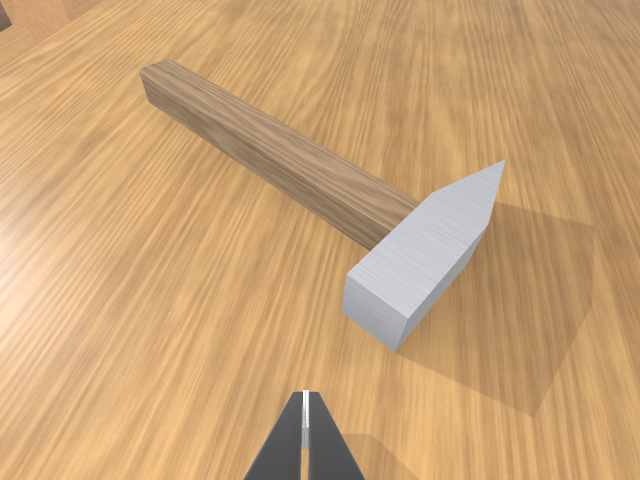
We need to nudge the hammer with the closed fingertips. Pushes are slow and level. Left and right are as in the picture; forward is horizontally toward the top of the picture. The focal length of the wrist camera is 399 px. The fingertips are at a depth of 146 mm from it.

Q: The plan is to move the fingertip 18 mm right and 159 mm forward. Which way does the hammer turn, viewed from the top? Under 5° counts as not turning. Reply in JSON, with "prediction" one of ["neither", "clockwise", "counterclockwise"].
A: {"prediction": "clockwise"}
